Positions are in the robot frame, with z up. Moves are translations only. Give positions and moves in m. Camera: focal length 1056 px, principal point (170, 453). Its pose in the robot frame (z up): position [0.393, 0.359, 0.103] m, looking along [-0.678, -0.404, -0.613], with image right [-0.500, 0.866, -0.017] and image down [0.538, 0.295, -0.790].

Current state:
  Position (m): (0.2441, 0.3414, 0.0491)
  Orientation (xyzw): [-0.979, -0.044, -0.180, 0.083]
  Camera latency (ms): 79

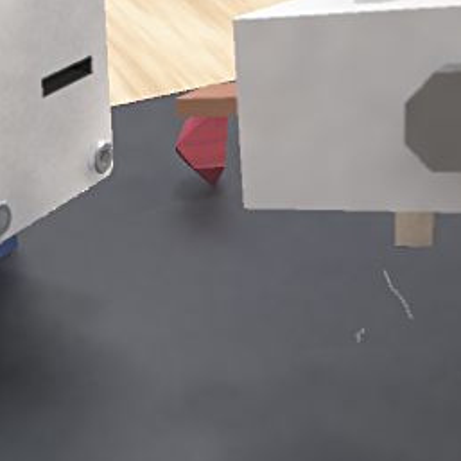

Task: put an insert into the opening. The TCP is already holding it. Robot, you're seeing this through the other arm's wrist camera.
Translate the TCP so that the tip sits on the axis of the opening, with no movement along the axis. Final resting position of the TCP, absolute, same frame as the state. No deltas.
(0.2426, 0.3414, 0.0483)
